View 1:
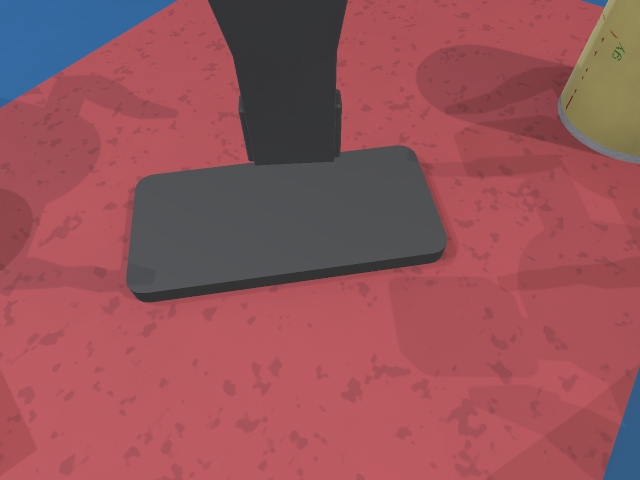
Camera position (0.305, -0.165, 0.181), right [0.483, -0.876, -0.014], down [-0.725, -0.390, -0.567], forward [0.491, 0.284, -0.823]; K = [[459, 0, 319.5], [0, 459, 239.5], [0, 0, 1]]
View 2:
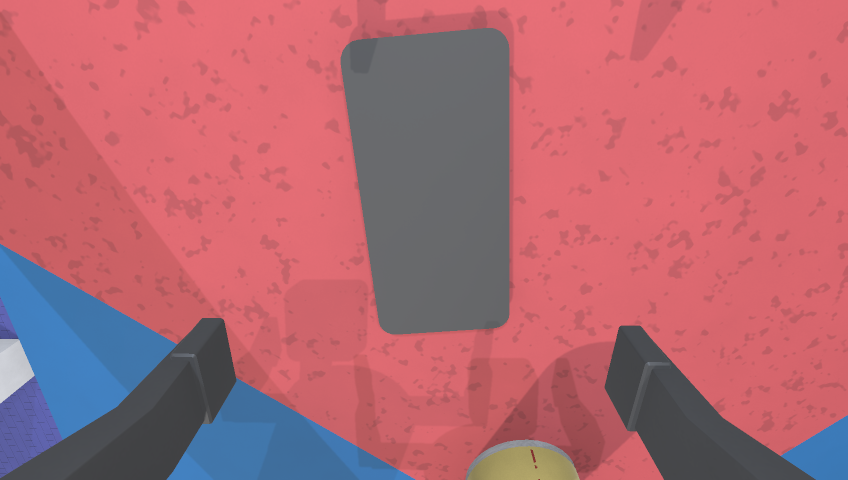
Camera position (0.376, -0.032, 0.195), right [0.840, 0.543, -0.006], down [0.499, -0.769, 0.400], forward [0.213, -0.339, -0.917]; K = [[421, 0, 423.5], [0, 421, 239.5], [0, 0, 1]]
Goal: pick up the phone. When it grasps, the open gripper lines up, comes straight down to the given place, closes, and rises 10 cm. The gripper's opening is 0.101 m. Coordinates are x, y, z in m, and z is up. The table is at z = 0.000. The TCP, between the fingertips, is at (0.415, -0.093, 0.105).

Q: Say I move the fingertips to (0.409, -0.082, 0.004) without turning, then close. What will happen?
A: It's held firmly, and lifts cleanly.
